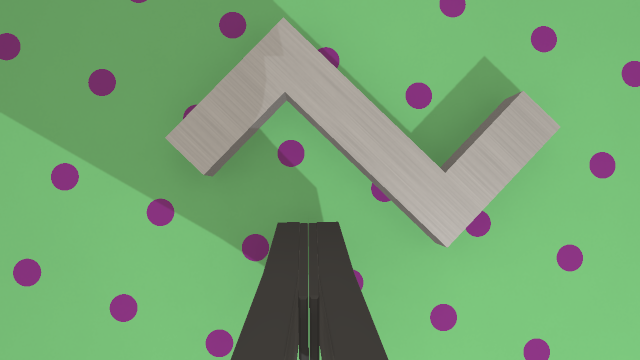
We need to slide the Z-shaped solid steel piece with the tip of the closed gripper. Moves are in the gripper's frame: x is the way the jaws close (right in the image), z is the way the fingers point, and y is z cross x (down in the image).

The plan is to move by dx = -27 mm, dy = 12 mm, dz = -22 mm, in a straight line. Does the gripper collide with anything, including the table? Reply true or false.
false

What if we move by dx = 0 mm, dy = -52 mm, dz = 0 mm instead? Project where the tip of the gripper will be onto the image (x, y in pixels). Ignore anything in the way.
[306, 62]

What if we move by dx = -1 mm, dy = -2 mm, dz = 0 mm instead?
[304, 246]
